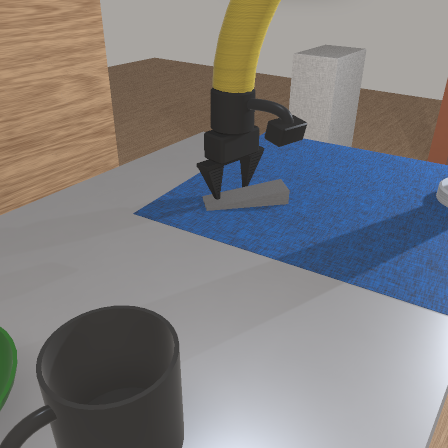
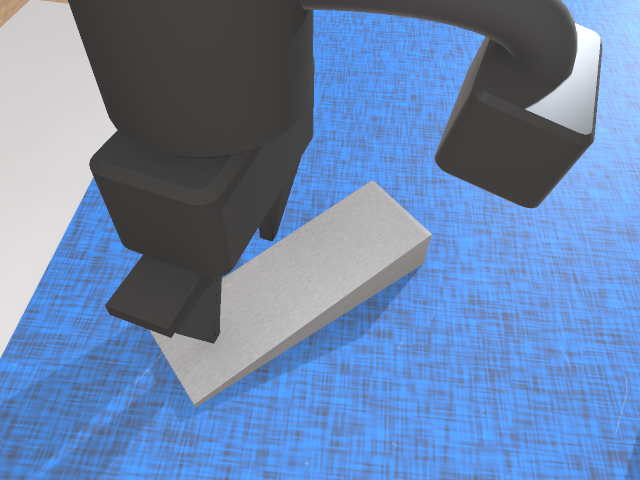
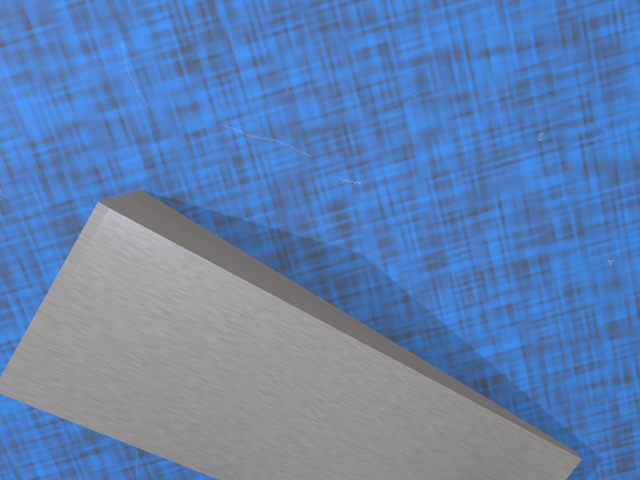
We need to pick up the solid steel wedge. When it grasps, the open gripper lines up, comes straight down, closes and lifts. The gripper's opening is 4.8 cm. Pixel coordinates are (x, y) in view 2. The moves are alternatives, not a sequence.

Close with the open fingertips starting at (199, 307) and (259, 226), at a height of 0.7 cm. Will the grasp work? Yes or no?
No

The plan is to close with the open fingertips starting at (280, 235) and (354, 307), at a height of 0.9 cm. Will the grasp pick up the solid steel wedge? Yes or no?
Yes

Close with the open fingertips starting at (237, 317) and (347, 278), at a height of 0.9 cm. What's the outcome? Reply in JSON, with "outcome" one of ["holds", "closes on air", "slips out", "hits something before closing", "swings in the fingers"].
{"outcome": "hits something before closing"}

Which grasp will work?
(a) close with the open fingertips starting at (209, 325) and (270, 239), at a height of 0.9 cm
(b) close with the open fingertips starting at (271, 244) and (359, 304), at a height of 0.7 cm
(b)

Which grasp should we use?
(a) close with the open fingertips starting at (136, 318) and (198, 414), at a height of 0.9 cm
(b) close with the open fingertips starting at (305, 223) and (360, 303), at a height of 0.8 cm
(b)

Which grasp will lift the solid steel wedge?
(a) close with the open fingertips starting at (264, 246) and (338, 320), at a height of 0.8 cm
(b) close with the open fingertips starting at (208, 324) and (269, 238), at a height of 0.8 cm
(a)
